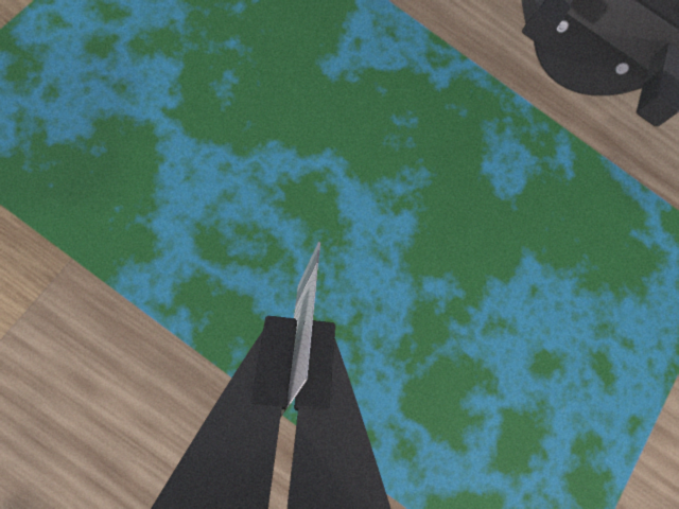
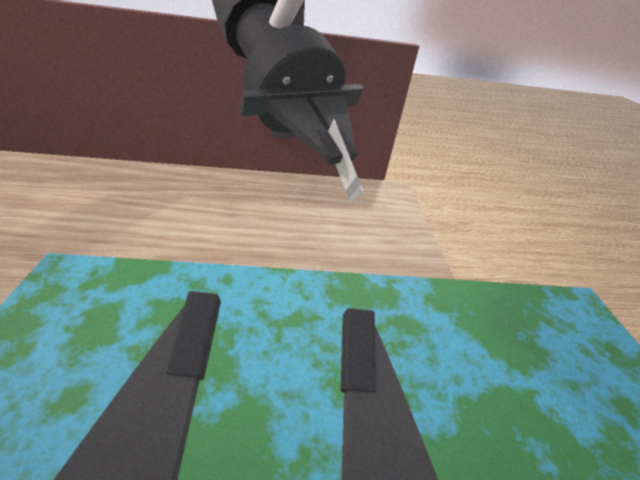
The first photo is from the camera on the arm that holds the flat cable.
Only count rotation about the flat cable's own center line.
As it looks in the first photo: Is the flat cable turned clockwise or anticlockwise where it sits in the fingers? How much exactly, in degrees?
Clockwise, 13 degrees
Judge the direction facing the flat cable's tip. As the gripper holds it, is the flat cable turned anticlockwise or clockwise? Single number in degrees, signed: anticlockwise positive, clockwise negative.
+13
